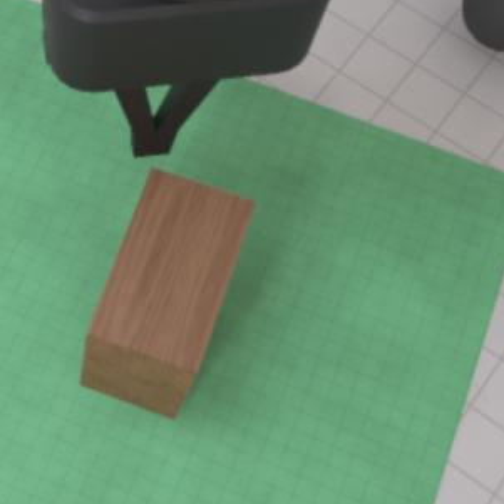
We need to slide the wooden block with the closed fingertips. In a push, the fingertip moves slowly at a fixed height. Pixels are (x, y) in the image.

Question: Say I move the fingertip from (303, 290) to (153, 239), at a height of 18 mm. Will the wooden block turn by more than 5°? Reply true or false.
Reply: true

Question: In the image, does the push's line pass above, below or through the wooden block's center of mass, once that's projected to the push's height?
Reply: Above it
